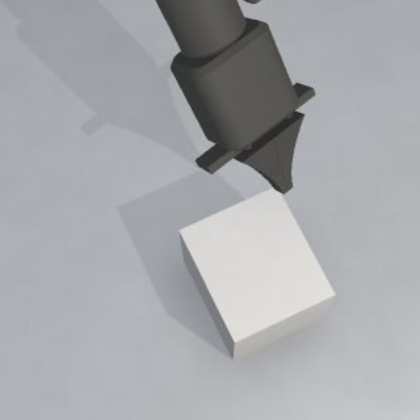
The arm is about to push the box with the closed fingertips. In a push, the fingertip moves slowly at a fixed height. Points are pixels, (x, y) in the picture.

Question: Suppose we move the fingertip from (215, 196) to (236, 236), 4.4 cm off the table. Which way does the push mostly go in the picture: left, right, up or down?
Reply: down

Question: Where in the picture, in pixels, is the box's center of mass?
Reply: (254, 276)

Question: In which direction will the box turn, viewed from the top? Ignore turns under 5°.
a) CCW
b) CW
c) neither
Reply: c
